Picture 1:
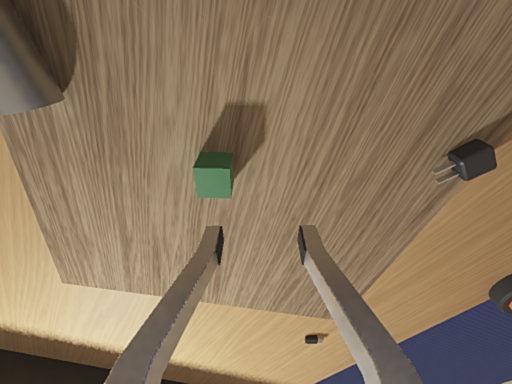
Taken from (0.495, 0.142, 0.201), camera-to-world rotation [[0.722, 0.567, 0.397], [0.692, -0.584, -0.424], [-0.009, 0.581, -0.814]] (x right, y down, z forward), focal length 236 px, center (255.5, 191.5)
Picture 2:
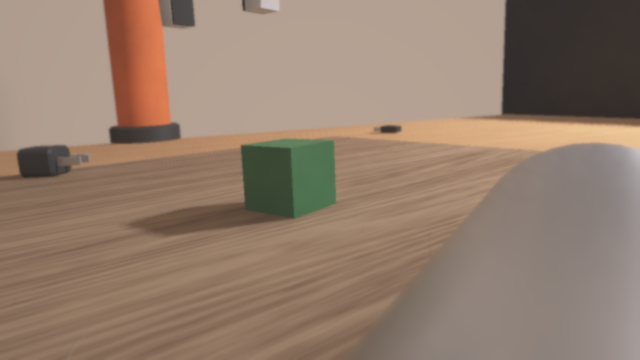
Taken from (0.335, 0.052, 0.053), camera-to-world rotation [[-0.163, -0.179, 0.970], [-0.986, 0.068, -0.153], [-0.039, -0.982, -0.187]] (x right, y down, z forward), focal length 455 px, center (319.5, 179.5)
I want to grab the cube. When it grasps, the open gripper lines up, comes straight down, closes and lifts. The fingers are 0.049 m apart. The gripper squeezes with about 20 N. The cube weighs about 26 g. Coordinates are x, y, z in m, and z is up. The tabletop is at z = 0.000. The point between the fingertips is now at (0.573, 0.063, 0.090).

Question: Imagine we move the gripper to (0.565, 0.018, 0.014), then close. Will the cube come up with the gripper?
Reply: No.

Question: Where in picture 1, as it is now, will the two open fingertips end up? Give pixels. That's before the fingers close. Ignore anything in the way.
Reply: (197, 195) and (246, 195)

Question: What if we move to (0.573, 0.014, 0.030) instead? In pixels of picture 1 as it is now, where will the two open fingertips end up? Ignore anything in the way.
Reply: (198, 213) and (249, 213)

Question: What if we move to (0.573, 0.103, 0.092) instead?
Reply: (266, 200) and (351, 199)

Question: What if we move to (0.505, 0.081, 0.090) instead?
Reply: (141, 148) and (237, 147)

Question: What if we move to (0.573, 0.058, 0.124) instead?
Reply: (209, 282) and (299, 282)
